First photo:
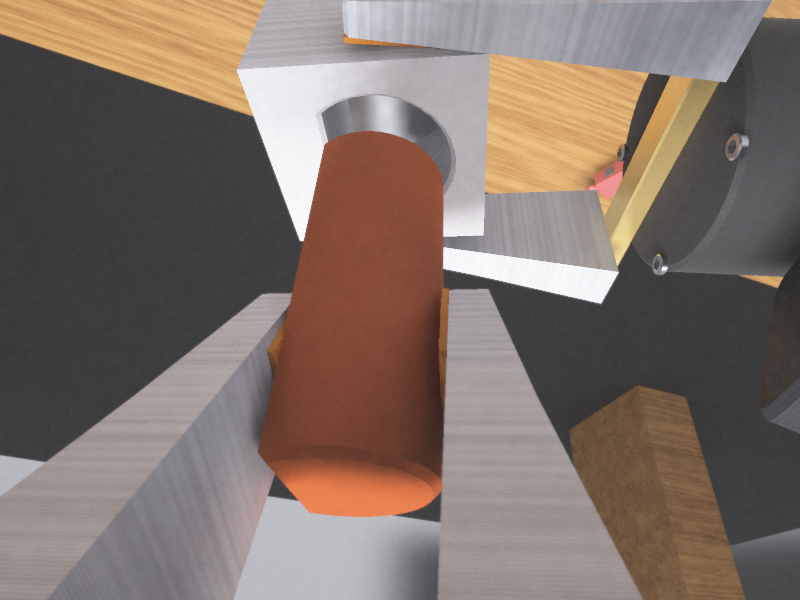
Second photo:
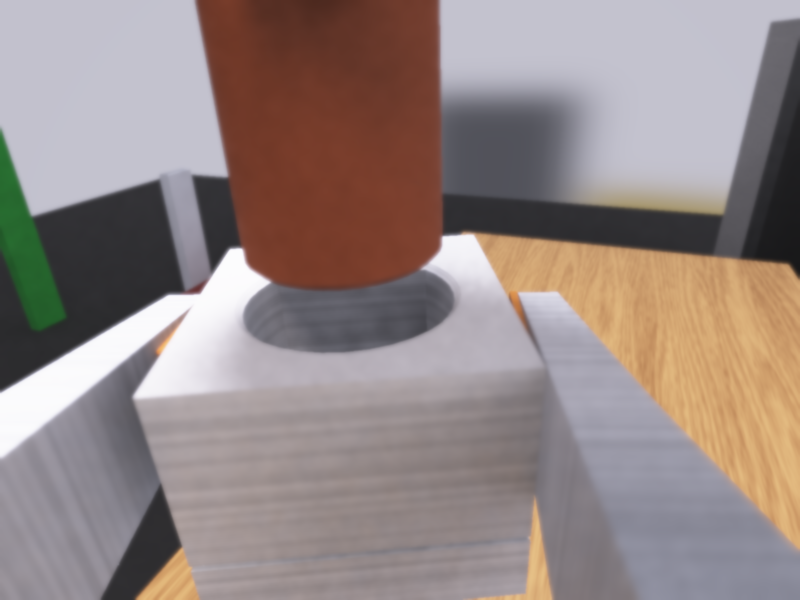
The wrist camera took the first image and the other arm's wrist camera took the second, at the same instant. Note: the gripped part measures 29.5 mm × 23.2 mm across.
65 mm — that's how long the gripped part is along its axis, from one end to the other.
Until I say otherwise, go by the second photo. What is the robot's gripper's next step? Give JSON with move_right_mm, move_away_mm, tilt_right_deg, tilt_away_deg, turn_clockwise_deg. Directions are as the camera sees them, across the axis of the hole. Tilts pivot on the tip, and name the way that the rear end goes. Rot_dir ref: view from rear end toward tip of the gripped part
{"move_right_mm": 0.0, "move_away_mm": 0.0, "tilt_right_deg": 0, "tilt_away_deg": 0, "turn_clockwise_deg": 0}
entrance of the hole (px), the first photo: (377, 164)
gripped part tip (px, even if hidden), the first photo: (375, 185)
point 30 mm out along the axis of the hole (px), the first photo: (365, 267)
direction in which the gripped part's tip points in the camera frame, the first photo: [0.04, -0.80, 0.59]
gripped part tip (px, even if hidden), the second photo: (345, 252)
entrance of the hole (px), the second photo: (349, 294)
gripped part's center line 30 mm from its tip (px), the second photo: (323, 30)
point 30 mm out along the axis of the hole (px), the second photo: (329, 90)
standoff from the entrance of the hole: 7.0 mm
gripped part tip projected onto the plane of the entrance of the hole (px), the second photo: (349, 294)
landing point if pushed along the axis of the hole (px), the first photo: (377, 164)
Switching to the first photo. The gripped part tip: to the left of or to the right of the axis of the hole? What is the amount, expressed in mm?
0.0 mm
